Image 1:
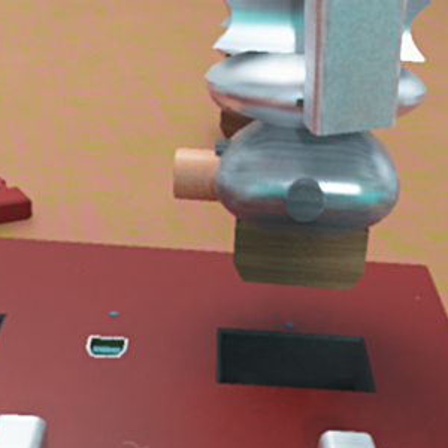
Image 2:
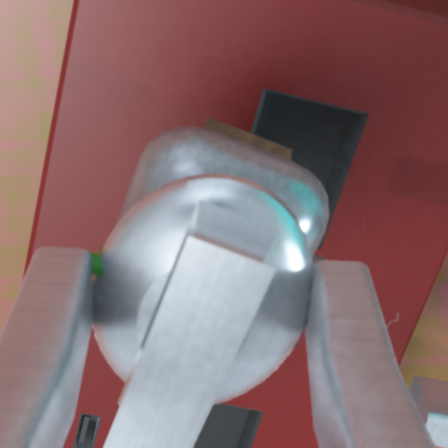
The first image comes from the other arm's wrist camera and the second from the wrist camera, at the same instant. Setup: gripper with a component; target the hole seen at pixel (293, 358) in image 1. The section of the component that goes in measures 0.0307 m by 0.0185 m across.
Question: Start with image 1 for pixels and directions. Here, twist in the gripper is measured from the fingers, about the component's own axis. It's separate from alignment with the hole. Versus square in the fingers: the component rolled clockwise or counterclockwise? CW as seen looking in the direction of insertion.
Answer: clockwise
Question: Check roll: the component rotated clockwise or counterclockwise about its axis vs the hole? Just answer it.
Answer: clockwise
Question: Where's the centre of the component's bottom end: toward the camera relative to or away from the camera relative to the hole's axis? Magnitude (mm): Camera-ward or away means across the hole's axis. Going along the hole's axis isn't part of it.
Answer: 16.2 mm away
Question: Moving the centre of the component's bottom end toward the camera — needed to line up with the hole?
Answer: yes
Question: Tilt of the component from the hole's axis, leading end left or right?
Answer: right
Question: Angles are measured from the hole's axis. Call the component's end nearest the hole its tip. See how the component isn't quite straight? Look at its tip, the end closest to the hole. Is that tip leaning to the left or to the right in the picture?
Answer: Right
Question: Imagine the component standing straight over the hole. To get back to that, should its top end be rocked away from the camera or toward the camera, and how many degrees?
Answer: Toward the camera, 6 degrees.
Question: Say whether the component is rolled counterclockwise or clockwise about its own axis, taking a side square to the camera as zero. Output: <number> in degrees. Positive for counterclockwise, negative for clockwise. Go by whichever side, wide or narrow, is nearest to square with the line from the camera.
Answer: 0
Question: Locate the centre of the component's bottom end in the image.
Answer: [297, 274]
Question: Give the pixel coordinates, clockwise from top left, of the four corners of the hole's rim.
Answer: [220, 329], [360, 338], [372, 390], [220, 381]
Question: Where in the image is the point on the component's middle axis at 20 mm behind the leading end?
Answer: [304, 194]
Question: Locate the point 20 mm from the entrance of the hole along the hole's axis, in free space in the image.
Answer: [303, 284]
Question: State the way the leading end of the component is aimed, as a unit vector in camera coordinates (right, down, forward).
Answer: [-0.05, 0.89, 0.46]
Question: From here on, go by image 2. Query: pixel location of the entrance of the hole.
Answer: [293, 172]
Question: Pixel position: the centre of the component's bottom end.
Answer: [227, 183]
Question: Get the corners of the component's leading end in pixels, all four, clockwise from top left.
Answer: [213, 120], [281, 146], [239, 242], [175, 218]
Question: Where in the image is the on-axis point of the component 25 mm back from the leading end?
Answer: [213, 241]
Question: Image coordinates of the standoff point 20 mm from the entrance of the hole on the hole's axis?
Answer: [300, 213]
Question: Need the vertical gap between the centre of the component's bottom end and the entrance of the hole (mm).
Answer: 14.2
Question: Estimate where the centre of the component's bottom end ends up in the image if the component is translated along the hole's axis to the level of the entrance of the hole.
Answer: [226, 155]
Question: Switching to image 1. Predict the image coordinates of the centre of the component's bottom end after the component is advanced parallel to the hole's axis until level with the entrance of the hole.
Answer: [290, 324]
